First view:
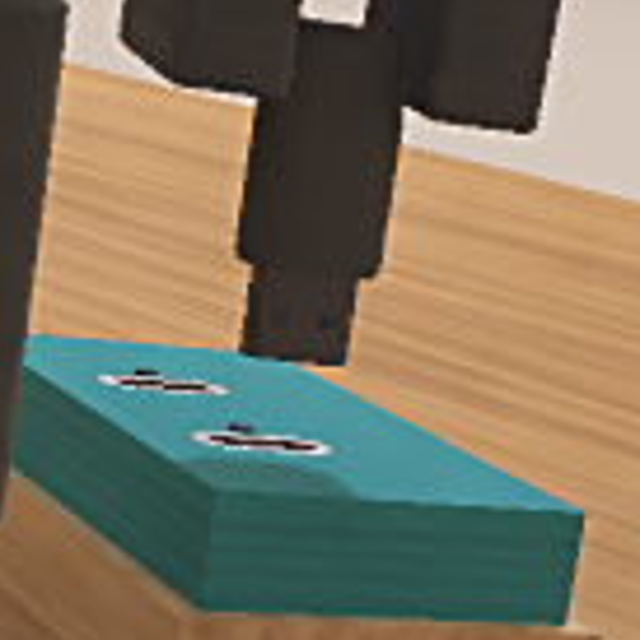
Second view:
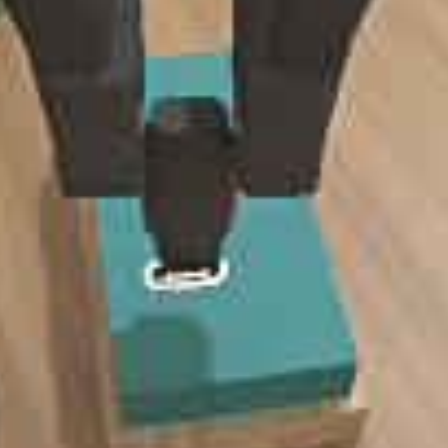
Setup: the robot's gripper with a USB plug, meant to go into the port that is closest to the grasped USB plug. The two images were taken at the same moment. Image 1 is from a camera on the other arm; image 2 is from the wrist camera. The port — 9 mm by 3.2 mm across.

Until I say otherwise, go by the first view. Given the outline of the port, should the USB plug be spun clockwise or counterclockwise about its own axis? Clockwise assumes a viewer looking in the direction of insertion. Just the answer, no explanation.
Counterclockwise

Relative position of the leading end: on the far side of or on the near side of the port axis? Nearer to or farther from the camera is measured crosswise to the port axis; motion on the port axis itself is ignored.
Near side

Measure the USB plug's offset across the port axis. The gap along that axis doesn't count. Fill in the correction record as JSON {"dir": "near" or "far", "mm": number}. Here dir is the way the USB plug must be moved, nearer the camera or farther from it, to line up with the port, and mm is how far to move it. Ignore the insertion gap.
{"dir": "far", "mm": 3}
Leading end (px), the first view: (292, 360)
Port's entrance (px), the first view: (262, 443)
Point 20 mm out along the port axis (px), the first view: (302, 184)
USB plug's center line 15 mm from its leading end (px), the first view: (322, 161)
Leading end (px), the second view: (188, 257)
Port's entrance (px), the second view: (185, 272)
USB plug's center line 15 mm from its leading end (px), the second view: (188, 176)
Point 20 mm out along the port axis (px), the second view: (185, 168)
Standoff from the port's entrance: 7 mm
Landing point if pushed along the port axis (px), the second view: (188, 291)
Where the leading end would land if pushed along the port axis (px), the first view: (277, 453)
